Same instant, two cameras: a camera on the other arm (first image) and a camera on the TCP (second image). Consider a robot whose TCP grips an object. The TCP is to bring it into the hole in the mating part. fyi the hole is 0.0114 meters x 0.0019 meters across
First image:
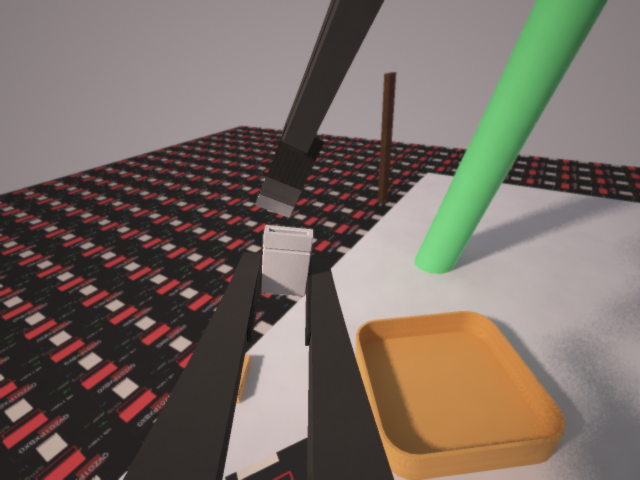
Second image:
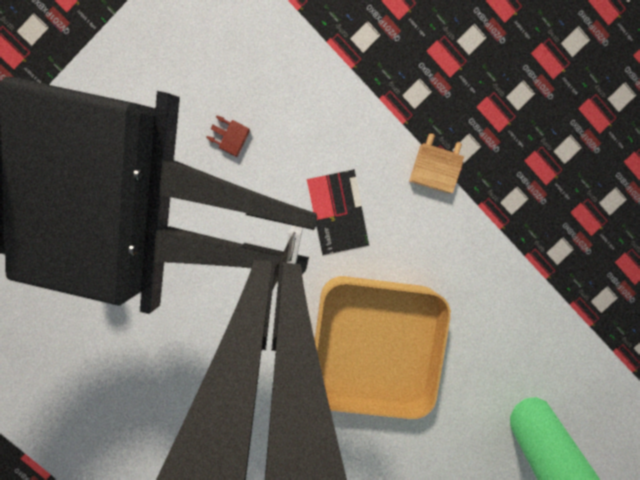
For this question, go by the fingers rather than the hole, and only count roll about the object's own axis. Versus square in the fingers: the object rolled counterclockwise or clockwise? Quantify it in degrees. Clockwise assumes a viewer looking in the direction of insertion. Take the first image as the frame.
clockwise, 3 degrees
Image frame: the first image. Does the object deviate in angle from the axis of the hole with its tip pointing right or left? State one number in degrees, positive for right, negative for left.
-16
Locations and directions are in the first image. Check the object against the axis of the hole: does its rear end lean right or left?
right
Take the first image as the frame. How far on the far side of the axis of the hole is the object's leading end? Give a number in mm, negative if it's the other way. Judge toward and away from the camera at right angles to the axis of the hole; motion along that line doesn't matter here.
0.4
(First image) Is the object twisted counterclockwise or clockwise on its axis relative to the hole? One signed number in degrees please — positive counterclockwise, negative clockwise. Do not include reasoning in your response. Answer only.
-1
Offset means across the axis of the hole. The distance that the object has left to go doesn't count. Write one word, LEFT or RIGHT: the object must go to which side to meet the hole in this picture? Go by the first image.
RIGHT
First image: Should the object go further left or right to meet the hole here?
right
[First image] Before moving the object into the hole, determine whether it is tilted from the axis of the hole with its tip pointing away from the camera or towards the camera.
away
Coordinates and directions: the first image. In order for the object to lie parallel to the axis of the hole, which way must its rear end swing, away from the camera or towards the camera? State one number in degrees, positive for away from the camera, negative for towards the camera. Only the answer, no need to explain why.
8
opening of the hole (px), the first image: [288, 231]
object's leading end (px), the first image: [272, 210]
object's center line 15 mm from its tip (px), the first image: [290, 167]
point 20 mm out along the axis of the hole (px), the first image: [294, 168]
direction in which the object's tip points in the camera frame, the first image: [-0.41, 0.72, 0.56]
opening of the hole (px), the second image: [291, 250]
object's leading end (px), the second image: [292, 242]
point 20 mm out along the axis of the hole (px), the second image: [286, 266]
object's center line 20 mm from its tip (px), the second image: [278, 270]
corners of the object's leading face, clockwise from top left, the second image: [293, 231], [296, 231], [292, 253], [290, 253]
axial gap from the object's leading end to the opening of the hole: 6.2 mm
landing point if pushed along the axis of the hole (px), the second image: [294, 238]
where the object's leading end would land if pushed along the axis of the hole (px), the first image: [271, 229]
